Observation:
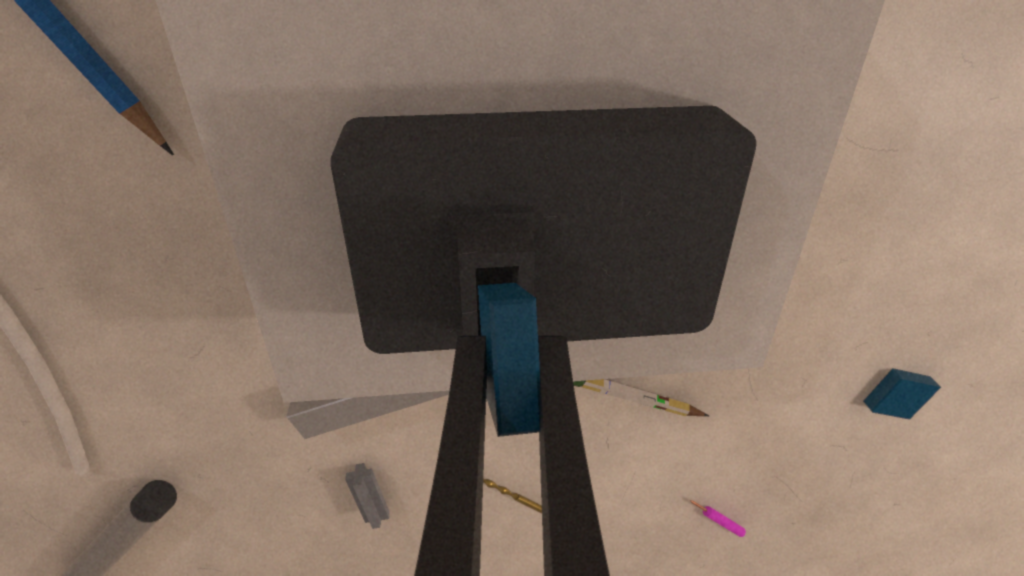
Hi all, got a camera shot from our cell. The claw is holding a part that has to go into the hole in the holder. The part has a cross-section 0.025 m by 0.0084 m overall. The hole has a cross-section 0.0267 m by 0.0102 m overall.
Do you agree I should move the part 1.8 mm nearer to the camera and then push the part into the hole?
No. That move goes the wrong way. Swing the part's tail end 5° to the left and 28° further from the camera, pivoting on its leading end. Move the part 1.8 mm further from the camera. Then push it straight in.
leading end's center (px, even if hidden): [500, 338]
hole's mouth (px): [497, 312]
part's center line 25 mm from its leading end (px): [514, 365]
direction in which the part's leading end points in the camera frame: [-0.13, -0.11, 0.99]
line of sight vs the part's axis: 13°
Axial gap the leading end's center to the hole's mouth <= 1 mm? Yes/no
no
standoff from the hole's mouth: 12.0 mm
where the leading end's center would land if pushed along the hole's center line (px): [495, 307]
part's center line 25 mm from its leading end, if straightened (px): [511, 421]
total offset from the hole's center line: 1.9 mm
